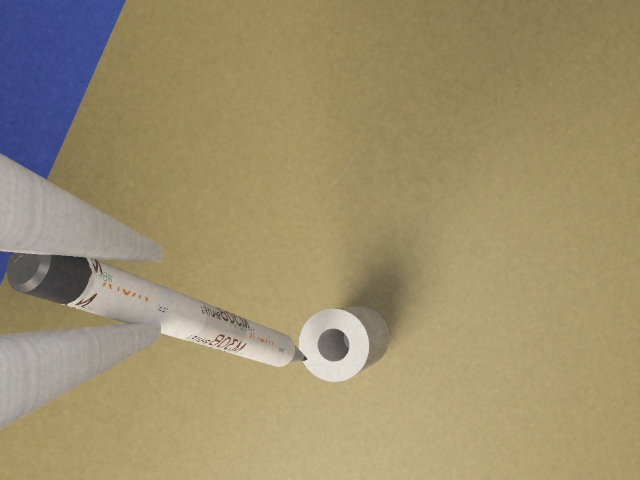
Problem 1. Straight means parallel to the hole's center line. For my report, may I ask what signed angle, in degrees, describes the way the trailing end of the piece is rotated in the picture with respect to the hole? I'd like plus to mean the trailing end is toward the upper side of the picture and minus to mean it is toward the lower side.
+15°

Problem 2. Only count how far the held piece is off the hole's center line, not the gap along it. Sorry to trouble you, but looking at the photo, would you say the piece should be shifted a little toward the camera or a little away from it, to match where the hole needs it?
toward

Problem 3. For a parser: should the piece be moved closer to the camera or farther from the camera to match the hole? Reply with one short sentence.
It should be moved closer to the camera.

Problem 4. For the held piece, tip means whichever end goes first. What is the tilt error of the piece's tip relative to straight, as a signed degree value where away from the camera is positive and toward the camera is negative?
-4°

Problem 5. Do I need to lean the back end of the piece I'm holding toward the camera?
Yes.

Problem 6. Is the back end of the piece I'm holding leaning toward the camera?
No.

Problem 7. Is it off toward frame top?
No
